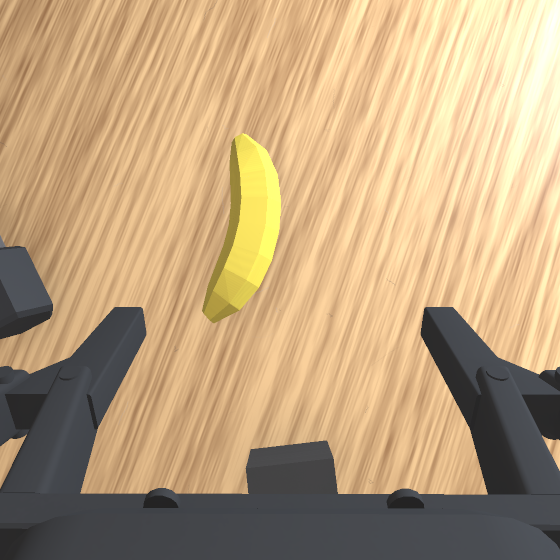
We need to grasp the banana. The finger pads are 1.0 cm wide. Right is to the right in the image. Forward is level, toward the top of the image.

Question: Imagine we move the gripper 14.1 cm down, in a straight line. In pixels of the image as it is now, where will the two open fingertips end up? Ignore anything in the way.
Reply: [215, 321] and [350, 321]

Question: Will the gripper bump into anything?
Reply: No.
